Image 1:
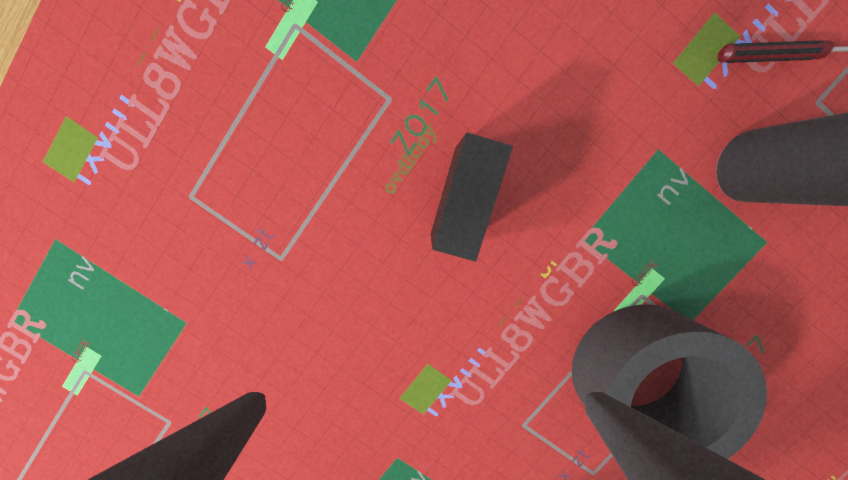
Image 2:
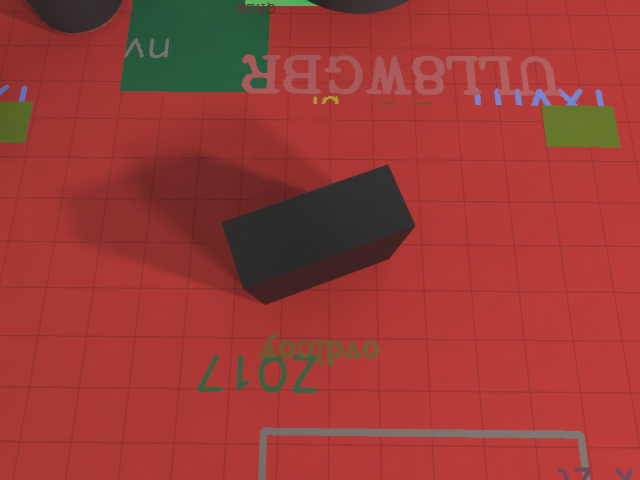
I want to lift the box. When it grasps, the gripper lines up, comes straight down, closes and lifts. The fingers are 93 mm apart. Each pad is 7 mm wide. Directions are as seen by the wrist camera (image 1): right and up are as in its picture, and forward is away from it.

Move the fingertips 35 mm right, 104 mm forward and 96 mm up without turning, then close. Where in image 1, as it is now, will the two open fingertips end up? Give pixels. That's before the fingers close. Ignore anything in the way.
(405, 163) and (551, 163)

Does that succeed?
Yes.
